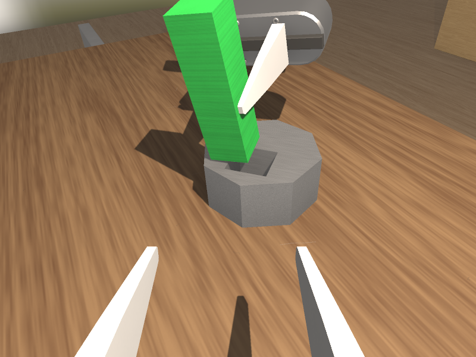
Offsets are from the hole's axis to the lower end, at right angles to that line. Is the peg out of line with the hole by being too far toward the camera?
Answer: No
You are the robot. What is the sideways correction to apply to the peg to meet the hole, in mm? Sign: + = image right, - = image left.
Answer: +12.2 mm
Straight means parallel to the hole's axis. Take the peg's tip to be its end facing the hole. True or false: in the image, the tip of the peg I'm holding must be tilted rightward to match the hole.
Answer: False
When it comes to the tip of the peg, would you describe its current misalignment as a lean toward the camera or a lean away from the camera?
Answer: Away
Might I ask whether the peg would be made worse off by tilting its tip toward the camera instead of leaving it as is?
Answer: No
